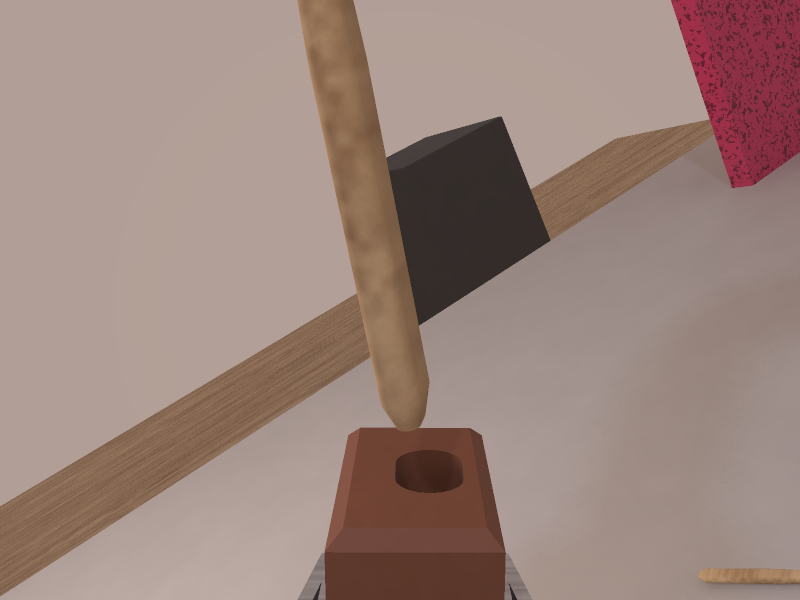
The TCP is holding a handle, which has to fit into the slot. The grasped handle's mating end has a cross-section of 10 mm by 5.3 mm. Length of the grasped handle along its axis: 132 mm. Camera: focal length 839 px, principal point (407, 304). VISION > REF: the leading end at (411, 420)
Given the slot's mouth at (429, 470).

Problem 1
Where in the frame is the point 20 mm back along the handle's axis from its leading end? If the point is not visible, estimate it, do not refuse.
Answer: (381, 275)
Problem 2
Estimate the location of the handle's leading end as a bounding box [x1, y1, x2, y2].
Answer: [397, 410, 425, 431]
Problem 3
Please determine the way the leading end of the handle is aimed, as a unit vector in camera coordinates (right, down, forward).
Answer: [0.18, 0.94, 0.29]
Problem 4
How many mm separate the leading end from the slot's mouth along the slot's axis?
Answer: 9 mm
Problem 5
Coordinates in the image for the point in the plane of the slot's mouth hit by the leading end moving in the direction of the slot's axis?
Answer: (411, 483)
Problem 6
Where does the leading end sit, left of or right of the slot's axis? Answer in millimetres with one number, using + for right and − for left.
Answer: -2
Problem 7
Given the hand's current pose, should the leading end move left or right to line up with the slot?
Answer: right
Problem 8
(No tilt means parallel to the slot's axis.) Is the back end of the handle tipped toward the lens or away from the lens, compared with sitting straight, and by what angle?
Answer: Toward the lens, 4°
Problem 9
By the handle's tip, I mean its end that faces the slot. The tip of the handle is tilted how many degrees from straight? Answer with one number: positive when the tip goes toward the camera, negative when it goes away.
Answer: -4°
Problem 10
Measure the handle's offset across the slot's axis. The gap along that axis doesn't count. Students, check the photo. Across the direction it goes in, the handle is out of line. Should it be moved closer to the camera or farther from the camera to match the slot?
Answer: Farther
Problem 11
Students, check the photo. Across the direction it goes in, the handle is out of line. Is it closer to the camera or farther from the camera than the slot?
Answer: Closer
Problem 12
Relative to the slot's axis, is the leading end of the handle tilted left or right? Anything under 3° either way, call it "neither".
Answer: right
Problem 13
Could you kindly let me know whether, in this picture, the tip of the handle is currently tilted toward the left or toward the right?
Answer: The tip is tilted toward the right.
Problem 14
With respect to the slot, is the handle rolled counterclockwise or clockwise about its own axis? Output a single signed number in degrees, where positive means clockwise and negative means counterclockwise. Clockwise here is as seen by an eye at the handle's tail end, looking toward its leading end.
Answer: 13
